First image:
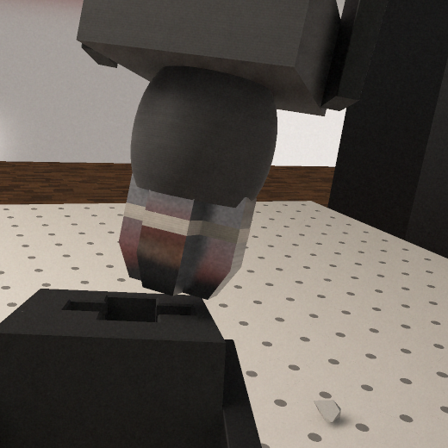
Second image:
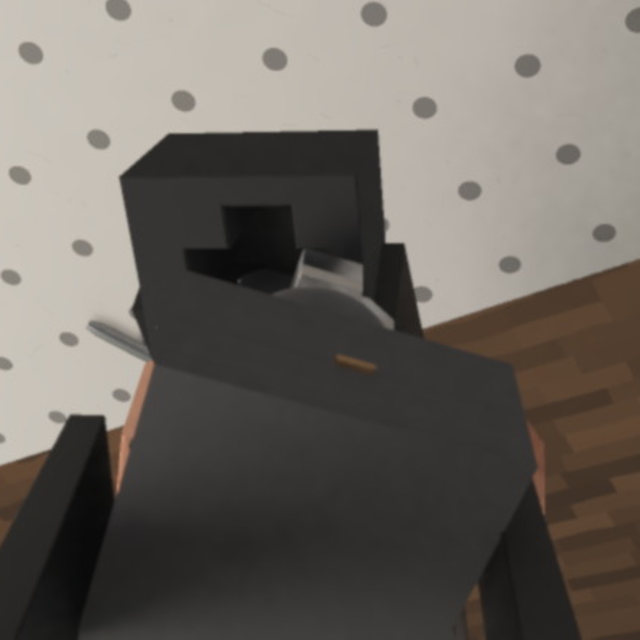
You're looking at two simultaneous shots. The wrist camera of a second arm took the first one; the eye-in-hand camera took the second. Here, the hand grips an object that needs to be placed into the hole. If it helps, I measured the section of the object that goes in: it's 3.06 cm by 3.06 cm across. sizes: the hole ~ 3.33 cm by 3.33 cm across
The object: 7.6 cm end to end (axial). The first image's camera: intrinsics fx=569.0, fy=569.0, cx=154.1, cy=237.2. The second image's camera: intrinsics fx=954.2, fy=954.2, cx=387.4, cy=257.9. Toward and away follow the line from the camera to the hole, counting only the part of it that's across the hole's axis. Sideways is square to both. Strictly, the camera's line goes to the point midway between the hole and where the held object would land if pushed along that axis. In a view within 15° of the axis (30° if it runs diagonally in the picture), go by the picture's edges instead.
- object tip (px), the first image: [172, 286]
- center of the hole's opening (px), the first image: [130, 307]
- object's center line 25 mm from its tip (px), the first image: [192, 192]
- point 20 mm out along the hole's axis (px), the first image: [133, 231]
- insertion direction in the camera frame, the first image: [-0.05, 1.00, 0.07]
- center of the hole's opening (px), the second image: [266, 280]
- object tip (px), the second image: [311, 300]
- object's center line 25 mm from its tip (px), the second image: [304, 369]
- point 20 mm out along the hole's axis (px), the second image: [240, 326]
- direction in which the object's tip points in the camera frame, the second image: [-0.02, -0.46, 0.89]
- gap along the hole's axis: 6 mm
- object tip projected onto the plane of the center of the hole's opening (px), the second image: [317, 286]
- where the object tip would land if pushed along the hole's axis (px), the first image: [171, 309]
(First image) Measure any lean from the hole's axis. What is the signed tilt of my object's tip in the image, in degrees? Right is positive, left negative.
-9°
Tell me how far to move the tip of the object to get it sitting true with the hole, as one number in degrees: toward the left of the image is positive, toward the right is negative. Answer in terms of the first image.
-9°
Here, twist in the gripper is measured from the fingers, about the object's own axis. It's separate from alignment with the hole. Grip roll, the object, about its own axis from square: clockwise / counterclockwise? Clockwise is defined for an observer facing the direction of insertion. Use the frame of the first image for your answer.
clockwise
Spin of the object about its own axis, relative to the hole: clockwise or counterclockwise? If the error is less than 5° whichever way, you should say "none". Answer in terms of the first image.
clockwise
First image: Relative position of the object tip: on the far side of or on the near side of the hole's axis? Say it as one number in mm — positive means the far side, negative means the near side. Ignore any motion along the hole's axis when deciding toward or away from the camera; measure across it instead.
-1
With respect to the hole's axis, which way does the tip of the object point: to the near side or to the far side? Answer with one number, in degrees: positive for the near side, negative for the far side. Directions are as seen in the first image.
-3
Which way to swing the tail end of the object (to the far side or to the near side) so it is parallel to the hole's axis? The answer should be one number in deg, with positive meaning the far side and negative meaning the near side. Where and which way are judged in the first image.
3
